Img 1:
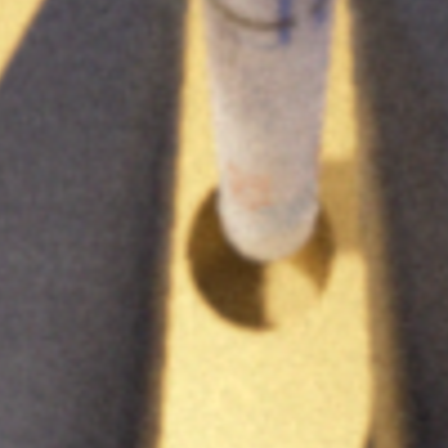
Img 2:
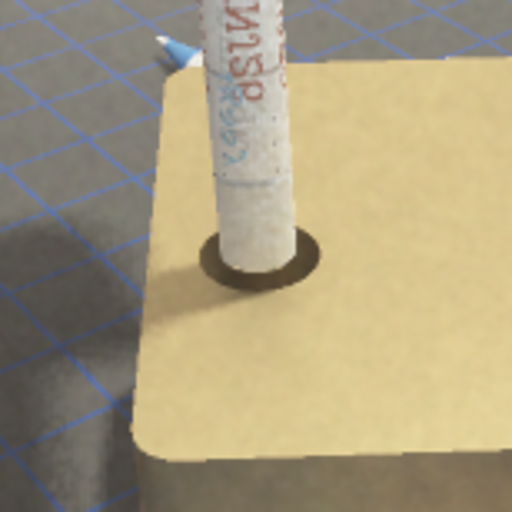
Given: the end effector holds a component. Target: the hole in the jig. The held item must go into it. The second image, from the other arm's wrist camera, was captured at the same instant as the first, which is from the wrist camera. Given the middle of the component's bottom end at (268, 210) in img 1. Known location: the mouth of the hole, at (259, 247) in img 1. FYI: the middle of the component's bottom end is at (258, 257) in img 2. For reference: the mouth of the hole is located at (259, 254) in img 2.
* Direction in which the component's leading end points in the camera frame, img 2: [0.04, 0.85, 0.53]
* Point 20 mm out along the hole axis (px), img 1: (258, 191)
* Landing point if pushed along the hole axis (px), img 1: (268, 215)

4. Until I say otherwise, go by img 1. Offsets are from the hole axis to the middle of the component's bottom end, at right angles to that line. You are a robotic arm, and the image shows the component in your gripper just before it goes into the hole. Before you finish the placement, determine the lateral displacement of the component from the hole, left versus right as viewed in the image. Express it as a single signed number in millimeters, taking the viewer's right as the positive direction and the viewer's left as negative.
+1 mm

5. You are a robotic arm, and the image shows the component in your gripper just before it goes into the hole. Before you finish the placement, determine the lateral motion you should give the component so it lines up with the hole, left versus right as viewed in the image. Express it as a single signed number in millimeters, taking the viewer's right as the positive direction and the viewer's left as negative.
-1 mm

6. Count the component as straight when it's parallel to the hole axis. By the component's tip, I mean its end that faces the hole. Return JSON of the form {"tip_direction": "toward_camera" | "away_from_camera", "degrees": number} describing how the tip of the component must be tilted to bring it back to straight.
{"tip_direction": "toward_camera", "degrees": 5}

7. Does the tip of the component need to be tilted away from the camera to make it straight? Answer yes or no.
no

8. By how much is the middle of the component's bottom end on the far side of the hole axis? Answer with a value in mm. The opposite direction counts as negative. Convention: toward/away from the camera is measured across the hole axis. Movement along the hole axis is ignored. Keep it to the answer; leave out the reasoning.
3

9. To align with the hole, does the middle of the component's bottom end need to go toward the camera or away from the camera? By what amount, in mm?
Toward, 3 mm
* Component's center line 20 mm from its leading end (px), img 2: (249, 126)
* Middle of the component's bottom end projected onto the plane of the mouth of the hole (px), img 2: (259, 269)
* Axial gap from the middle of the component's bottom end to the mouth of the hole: 2 mm
